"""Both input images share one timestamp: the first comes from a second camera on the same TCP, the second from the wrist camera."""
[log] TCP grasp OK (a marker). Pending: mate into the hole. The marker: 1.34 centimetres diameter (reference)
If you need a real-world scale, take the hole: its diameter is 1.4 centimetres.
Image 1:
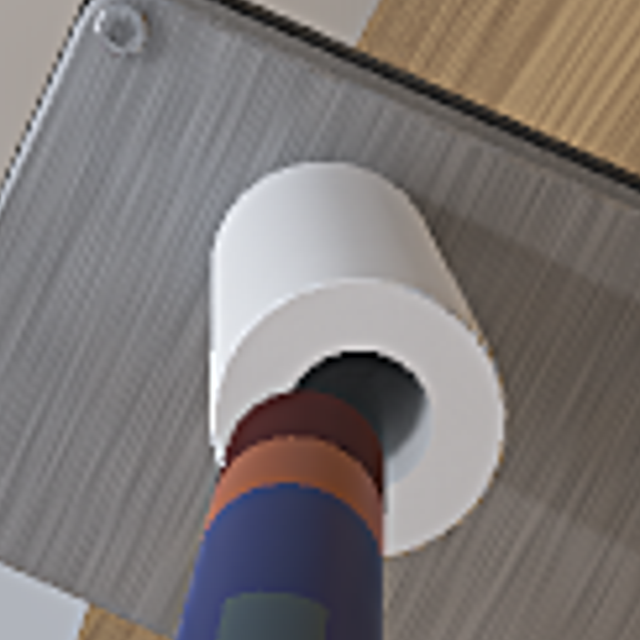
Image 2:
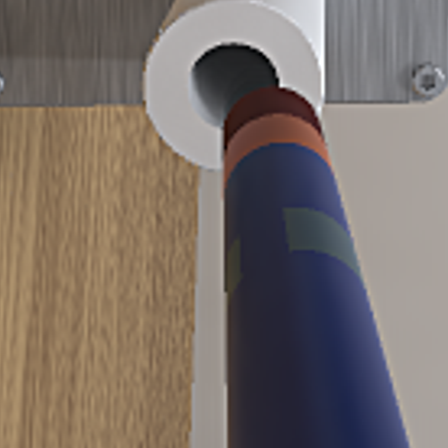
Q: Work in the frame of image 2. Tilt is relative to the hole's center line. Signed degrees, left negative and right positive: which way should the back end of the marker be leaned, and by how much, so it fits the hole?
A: -5°

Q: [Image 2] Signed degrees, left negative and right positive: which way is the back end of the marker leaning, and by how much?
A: +5°

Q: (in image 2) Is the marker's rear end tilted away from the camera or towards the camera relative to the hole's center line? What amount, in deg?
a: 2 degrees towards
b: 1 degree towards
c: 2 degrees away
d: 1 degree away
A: a

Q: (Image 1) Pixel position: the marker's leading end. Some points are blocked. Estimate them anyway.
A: (304, 463)

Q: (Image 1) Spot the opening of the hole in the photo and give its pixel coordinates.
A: (358, 422)

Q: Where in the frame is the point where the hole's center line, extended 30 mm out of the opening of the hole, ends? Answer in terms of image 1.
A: (386, 541)

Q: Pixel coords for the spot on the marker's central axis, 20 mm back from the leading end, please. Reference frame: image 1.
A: (293, 550)

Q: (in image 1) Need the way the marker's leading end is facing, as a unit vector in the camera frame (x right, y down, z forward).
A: [0.18, -0.15, 0.97]

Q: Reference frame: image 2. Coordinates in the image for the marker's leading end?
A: (271, 131)

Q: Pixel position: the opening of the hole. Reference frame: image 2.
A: (233, 87)

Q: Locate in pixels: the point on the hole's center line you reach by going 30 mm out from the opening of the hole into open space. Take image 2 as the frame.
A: (216, 158)

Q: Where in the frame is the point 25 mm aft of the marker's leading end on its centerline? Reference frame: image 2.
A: (281, 199)

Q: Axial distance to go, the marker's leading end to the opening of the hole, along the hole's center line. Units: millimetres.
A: 20 mm

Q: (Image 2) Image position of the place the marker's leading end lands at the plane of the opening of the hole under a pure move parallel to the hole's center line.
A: (276, 87)

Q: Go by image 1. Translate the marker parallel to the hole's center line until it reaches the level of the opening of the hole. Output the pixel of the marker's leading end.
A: (295, 392)

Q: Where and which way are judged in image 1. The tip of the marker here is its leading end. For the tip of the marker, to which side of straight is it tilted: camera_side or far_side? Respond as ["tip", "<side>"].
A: ["tip", "far_side"]

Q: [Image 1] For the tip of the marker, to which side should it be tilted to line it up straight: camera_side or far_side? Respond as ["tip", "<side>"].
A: ["tip", "camera_side"]

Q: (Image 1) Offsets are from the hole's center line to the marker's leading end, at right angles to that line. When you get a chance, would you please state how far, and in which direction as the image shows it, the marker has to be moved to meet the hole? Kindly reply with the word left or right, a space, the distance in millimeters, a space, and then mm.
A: right 5 mm

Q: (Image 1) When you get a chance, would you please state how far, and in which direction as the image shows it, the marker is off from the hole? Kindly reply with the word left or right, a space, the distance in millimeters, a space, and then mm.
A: left 5 mm
